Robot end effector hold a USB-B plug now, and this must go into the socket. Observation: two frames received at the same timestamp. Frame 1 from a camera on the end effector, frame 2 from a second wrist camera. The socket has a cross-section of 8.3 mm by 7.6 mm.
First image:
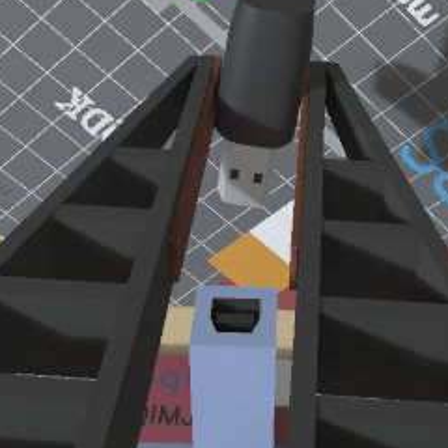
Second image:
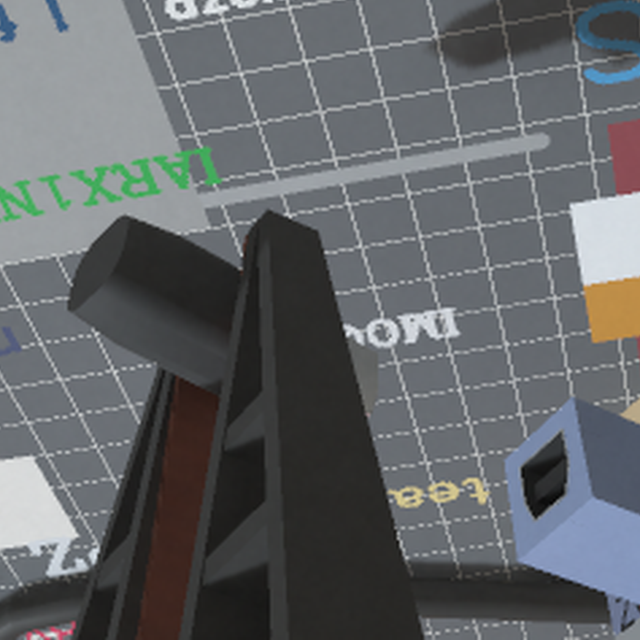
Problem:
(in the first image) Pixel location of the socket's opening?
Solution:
(235, 315)
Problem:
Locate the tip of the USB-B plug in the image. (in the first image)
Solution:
(243, 191)
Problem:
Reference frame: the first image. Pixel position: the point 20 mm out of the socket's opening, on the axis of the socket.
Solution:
(235, 224)
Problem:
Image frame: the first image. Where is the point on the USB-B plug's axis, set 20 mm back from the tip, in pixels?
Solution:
(262, 81)
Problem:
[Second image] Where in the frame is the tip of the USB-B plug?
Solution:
(356, 399)
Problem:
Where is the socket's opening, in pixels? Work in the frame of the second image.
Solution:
(545, 477)
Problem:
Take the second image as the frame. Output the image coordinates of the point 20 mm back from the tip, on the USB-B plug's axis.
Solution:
(208, 321)
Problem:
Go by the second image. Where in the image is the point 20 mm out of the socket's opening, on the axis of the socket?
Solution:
(402, 423)
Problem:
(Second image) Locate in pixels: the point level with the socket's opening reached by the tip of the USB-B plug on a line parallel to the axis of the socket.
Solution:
(552, 474)
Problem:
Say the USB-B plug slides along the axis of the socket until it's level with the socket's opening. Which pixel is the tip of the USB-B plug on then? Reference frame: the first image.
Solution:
(242, 317)
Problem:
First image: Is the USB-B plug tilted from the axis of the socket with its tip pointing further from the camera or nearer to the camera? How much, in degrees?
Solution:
0°
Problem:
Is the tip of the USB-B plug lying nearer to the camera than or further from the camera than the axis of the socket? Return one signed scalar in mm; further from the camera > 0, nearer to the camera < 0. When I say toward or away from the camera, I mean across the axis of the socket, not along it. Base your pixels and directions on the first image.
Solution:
0
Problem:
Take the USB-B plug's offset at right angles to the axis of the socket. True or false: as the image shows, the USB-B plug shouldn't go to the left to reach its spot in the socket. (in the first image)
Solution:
False
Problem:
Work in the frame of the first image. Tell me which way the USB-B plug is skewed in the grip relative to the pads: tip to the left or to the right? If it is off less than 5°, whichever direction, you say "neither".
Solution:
Left
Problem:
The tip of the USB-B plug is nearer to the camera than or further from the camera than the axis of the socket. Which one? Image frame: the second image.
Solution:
Nearer
